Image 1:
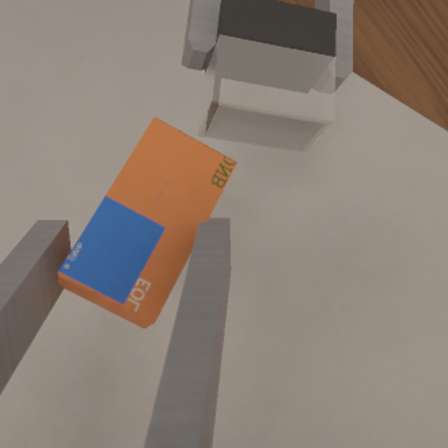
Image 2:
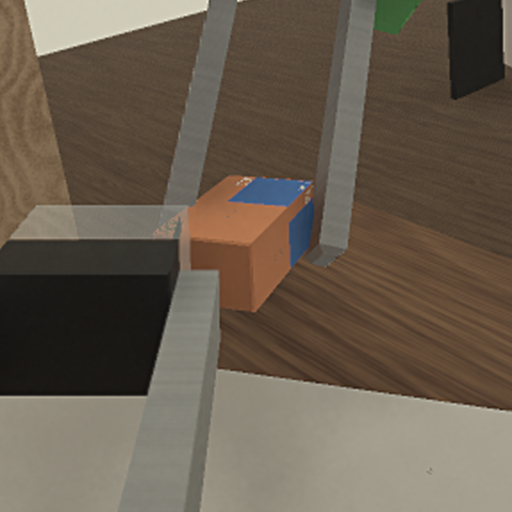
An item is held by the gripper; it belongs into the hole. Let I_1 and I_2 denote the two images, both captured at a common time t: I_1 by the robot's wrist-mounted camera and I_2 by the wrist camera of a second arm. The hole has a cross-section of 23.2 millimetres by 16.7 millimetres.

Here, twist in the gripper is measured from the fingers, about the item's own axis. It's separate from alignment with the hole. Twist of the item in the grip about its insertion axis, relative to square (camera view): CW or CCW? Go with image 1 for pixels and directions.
CW

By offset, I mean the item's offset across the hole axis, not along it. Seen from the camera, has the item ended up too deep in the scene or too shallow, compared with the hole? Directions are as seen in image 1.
Too deep

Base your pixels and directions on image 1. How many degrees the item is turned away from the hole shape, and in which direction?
3° clockwise

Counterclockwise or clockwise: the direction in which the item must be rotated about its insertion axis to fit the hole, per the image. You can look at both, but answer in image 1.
counterclockwise

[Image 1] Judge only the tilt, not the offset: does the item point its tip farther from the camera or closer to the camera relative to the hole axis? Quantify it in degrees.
farther, 4 deg

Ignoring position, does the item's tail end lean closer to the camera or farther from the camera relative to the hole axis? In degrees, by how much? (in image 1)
closer, 4 deg

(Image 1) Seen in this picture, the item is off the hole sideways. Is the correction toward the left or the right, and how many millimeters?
Toward the right, 15 mm

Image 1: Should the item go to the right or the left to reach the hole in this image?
The right

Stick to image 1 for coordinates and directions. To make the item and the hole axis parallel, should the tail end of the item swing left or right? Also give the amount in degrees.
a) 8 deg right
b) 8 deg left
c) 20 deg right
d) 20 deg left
c

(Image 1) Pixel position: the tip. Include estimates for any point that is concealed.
(190, 149)

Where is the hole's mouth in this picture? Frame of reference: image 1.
(262, 129)

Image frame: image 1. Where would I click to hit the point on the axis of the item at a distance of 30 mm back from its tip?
(121, 272)

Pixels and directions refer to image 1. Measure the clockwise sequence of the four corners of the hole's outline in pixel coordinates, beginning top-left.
(218, 106), (324, 124), (301, 150), (205, 135)

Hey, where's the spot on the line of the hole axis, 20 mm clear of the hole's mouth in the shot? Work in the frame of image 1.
(256, 217)

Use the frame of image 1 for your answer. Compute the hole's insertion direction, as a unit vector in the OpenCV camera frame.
[0.05, -0.91, 0.40]

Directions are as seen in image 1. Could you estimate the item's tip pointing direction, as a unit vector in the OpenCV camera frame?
[0.39, -0.79, 0.47]

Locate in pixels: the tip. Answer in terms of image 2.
(202, 273)

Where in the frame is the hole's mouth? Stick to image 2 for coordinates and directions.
(115, 257)

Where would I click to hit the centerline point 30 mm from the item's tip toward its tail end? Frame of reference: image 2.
(261, 216)

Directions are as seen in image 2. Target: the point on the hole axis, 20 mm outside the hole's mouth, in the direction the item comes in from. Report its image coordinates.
(134, 217)

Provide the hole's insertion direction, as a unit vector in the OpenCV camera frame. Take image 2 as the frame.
[0.00, 0.26, -0.97]

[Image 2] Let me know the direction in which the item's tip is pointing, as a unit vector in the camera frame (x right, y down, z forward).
[-0.35, 0.26, -0.90]

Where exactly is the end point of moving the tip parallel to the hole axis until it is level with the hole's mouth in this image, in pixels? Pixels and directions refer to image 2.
(200, 285)

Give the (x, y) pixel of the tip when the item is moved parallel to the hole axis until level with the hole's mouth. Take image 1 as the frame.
(193, 128)
